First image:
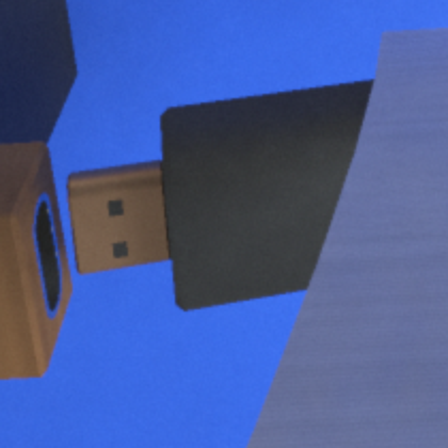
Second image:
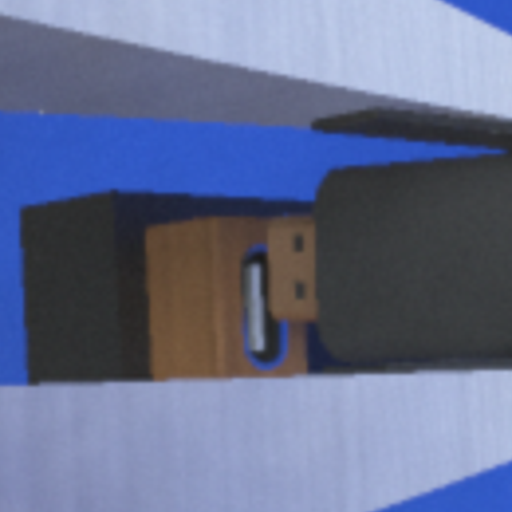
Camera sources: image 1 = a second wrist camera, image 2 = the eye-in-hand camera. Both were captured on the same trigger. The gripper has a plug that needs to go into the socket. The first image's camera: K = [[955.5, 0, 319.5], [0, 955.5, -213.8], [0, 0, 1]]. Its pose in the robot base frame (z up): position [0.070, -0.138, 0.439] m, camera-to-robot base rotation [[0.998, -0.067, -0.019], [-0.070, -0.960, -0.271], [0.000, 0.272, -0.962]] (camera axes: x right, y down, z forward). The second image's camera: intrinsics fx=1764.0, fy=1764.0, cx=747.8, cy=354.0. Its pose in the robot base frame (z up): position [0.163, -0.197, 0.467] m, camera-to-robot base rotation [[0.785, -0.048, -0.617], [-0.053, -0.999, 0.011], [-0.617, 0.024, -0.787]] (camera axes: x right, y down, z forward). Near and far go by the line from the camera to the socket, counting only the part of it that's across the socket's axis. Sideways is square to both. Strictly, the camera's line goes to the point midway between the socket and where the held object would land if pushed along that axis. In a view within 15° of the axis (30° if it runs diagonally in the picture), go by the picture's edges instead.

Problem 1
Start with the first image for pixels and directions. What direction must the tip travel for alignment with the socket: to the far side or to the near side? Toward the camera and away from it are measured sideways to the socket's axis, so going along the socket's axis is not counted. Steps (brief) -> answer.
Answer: The first image: tip at (72, 224), socket at (47, 255)
The second image: tip at (277, 269), socket at (263, 307)
Let g be the gap along the axis, d the offset away from the first image's camera, and s the offset downward in the first image
s ≈ -2.0 mm
In the first image it looks 1.6 mm out along the axis: 0.96 g + 0.29 d = 1.6
In the second image it looks -2.9 mm across the axis (down is positive): 0.71 d + 0.71 s = -2.9
Solving: g = 2.3 mm, d = -2.1 mm
So: far side
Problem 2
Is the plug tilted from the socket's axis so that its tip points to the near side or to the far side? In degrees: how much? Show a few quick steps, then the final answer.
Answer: If it were straight, the plug would be seen about 74° from end-on
It's seen about 84° from end-on
Its rear end leans 84 - 74 = 10° to the far side, so its tip points to the near side
So: near side, 10°
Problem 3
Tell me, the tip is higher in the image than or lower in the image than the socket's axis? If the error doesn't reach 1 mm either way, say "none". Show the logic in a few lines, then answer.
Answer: Tip at (72, 224), socket at (47, 255)
Gap along the axis ≈ 2.4 mm
Pushed straight in, it lands at (41, 226)
Its miss has a component of 30.1 px toward the top of the picture
Scale that way ≈ 14.85 px/mm
Offset = 30.1 / 14.85 = 2.0 mm
So: higher
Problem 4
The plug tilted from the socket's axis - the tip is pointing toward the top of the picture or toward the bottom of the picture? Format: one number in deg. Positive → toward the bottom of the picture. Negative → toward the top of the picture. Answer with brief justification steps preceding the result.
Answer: Tip at (72, 224)
10 mm back along its center line: (208, 203)
If it were straight, that would be at (207, 216)
The difference has a component of 13.6 px toward the top of the picture
At about 14.6 px/mm, that's 13.6 / 14.6 = 0.9 mm
Its rear end leans asin(0.9 / 10) = 5° that way, so its tip points toward the bottom of the picture
So: 5
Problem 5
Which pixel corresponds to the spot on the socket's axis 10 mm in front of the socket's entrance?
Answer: (180, 248)
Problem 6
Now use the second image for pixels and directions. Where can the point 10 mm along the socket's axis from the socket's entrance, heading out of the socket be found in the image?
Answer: (344, 298)
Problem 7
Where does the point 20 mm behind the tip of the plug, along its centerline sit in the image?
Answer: (485, 257)
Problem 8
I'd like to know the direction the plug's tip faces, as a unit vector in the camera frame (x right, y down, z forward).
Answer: [-0.89, 0.02, 0.46]
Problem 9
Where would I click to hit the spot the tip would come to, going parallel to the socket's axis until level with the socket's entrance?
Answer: (259, 271)
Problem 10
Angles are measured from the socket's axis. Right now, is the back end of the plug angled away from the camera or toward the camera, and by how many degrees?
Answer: Away from the camera, 10 degrees
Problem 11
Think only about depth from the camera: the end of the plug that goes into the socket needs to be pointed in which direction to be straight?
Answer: Away from the camera
